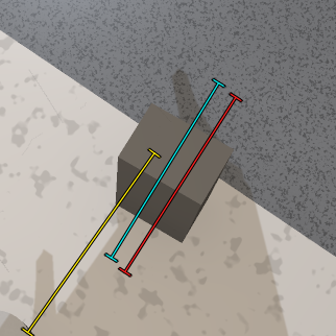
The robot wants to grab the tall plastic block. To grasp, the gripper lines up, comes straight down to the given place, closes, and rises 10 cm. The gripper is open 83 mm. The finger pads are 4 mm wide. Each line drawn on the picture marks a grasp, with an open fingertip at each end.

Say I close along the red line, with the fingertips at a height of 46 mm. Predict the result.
It's held firmly, and lifts cleanly.
